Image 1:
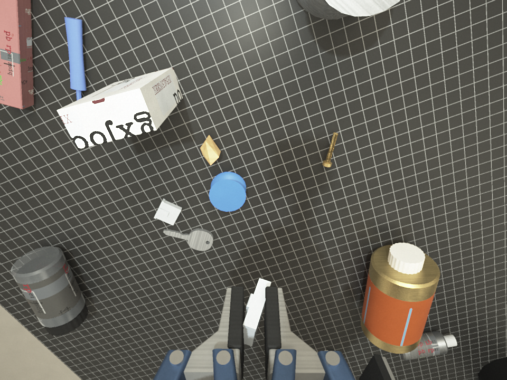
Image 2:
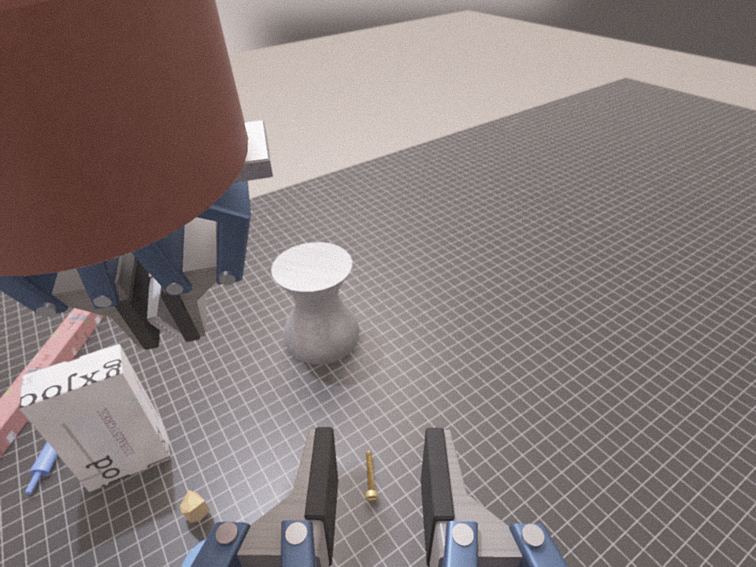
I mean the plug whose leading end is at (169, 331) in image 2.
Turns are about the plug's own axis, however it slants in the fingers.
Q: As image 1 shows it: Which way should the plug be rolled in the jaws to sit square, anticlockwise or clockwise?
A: anticlockwise
